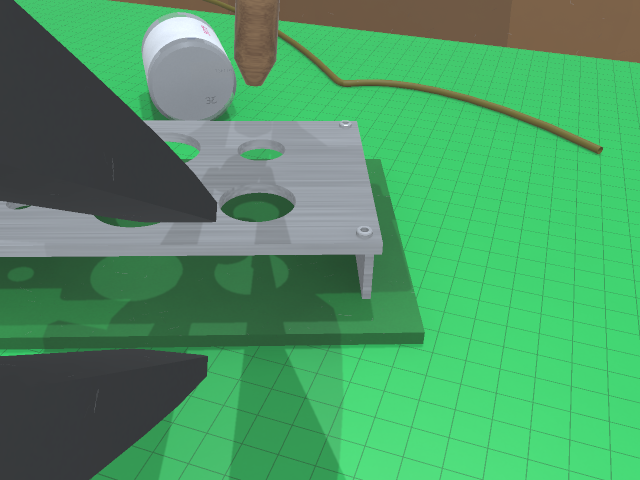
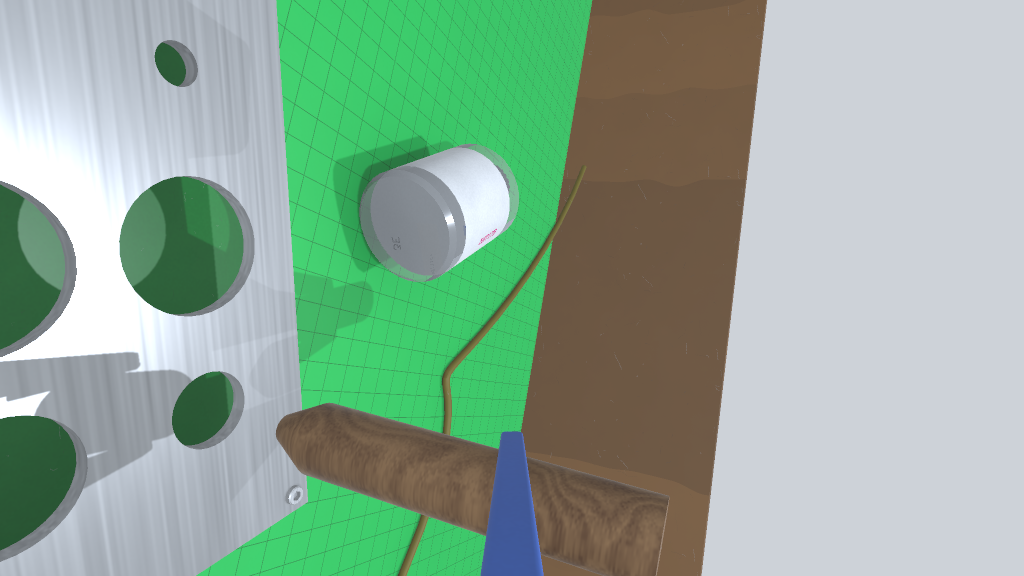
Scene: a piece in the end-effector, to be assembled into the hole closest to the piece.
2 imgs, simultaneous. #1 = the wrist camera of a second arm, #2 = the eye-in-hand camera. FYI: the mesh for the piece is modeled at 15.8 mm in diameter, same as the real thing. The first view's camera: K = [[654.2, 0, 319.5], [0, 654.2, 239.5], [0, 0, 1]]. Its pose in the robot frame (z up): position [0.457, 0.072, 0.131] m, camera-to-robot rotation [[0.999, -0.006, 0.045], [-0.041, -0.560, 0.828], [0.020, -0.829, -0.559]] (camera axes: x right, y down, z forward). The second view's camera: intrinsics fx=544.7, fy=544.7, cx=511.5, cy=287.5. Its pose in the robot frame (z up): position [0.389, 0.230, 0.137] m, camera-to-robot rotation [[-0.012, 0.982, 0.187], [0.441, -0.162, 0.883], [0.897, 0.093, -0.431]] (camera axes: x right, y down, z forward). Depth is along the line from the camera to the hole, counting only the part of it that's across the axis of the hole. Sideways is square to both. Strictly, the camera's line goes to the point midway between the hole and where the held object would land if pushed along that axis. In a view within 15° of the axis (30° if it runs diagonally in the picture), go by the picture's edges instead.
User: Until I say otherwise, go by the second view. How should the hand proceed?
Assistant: Swing the piece's back end 6 degrees nearer to the camera, pivoting on its tip. Shift the piece 2.2 mm further from the camera. Then guide it straight in.
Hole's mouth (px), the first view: (261, 149)
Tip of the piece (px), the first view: (254, 83)
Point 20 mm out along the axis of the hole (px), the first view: (259, 102)
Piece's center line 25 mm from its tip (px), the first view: (257, 15)
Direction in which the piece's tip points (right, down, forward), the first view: [-0.09, 0.87, 0.48]
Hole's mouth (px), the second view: (210, 409)
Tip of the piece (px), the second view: (286, 428)
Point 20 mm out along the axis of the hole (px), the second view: (266, 426)
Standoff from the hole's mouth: 28.2 mm
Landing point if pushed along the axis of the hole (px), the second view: (204, 404)
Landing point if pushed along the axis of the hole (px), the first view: (256, 151)
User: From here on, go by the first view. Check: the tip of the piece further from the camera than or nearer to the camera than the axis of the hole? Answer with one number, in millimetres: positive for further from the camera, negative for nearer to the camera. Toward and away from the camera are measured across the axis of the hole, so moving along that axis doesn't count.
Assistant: -1.3
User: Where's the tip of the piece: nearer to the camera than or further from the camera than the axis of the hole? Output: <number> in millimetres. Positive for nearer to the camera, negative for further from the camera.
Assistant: +1.3
